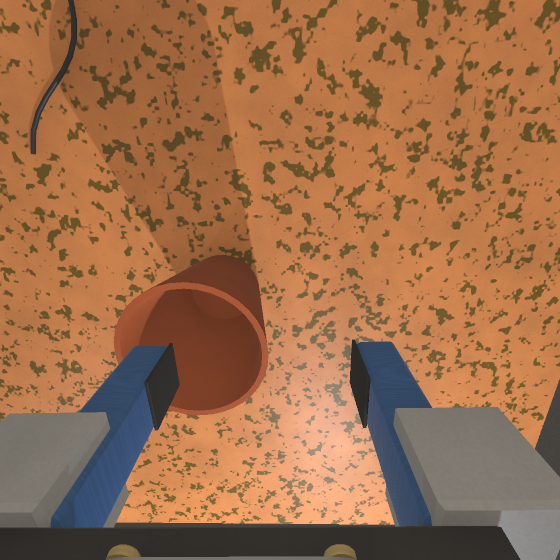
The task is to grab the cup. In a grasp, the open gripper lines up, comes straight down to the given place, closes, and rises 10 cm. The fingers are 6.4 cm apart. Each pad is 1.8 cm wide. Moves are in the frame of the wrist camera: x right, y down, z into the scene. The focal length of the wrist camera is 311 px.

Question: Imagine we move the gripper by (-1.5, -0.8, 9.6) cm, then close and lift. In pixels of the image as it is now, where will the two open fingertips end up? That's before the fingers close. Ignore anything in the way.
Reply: (201, 314) and (296, 312)

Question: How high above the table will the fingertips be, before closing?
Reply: 5.5 cm

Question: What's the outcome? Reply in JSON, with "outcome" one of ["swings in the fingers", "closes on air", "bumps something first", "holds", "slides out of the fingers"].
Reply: {"outcome": "holds"}
